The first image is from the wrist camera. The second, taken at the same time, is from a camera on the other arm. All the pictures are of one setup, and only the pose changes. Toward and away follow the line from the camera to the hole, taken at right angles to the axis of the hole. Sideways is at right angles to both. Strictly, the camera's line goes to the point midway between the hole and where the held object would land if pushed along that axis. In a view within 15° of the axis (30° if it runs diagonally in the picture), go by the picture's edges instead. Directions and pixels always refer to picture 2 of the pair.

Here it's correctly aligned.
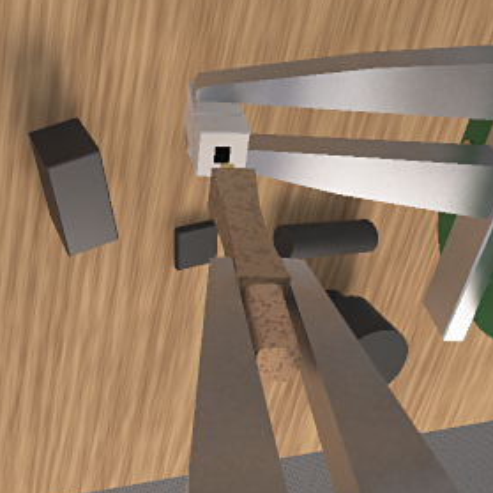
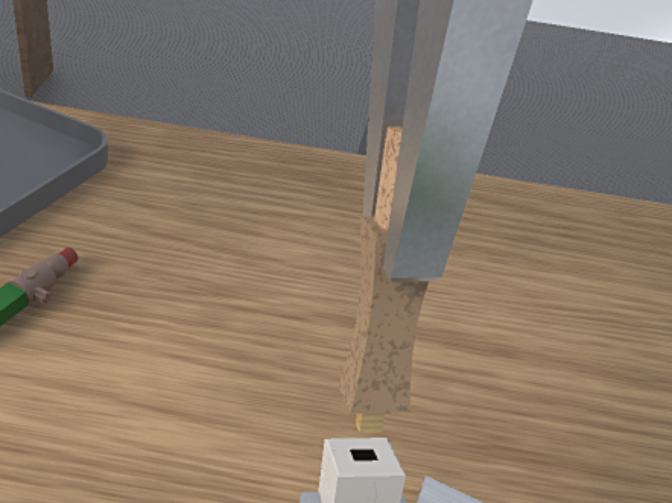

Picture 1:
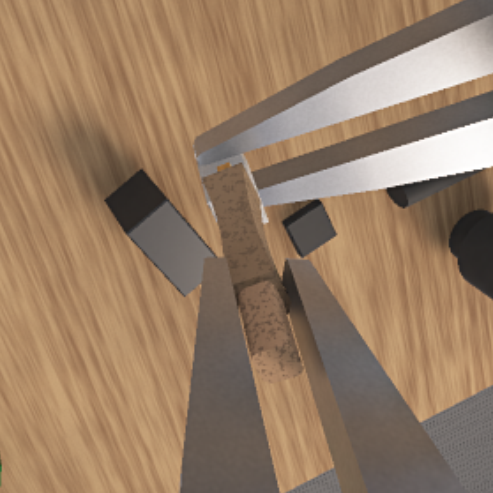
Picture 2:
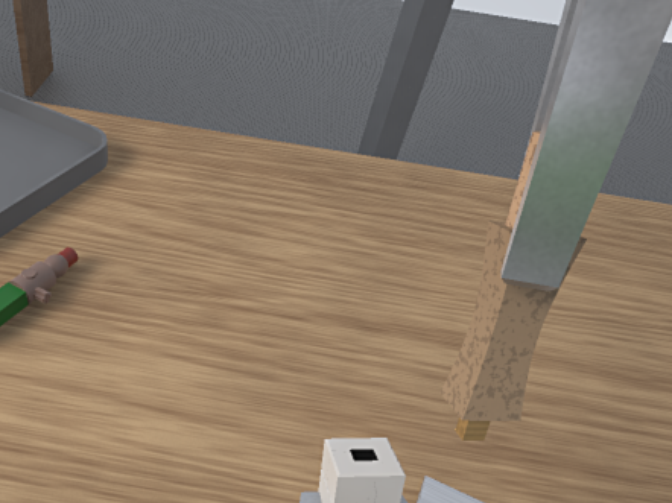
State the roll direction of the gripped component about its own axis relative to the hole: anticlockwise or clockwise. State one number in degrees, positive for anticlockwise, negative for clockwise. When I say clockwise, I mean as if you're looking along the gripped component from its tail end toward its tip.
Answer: 2

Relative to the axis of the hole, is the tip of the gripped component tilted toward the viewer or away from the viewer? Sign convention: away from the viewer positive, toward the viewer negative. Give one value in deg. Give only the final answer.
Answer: -2

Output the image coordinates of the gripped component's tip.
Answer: [469, 436]

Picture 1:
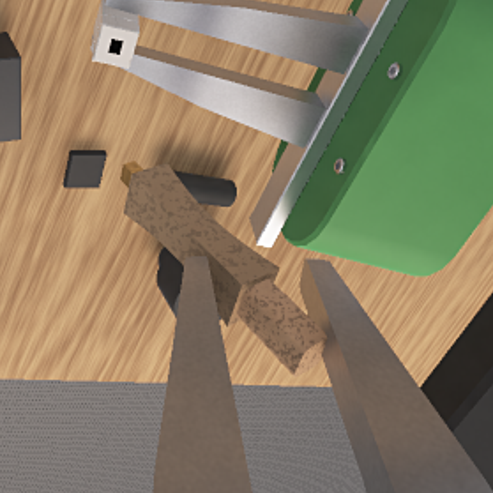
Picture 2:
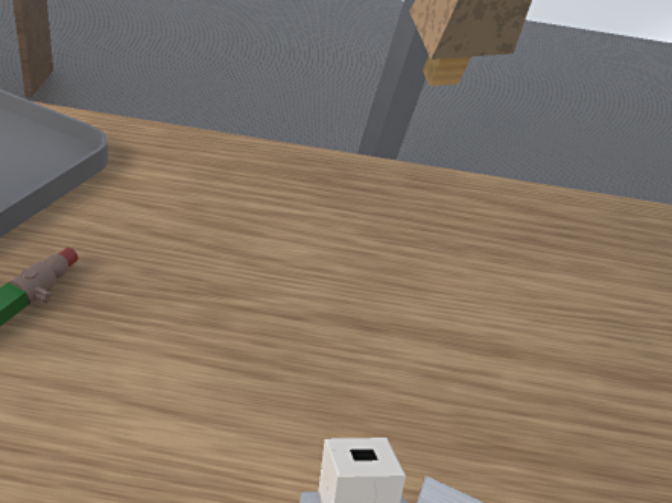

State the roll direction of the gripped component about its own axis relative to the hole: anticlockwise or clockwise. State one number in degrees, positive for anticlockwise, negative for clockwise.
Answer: 7

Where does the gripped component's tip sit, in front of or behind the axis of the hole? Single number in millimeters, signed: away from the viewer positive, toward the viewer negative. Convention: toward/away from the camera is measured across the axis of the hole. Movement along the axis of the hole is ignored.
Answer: -0.8

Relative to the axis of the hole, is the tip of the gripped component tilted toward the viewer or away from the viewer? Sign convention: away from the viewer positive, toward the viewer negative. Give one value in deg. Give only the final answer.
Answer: 33

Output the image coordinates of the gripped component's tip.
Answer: [440, 77]
